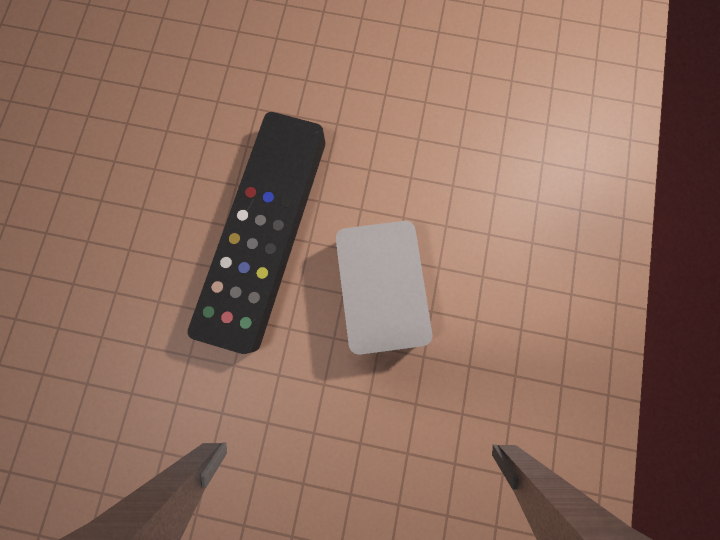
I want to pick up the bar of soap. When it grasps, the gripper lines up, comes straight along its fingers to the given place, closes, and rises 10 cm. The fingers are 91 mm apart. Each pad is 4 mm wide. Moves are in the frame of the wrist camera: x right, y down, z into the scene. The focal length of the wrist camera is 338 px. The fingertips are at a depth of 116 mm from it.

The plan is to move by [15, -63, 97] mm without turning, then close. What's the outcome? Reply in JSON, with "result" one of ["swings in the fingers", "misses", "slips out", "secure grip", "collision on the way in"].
{"result": "secure grip"}

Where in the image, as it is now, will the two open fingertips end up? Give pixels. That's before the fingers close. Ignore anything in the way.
[310, 267] and [455, 268]

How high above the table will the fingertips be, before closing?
15 mm

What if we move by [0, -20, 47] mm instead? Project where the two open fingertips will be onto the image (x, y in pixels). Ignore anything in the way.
[265, 354] and [453, 356]

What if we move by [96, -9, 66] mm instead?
[453, 366] and [622, 367]

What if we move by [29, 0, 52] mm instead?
[327, 392] and [510, 393]

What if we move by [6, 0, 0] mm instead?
[243, 447] and [508, 449]

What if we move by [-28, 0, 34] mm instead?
[195, 407] and [399, 408]

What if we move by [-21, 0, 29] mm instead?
[204, 412] and [416, 413]

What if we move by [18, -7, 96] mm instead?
[316, 355] and [461, 356]

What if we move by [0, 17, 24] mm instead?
[249, 457] and [469, 459]
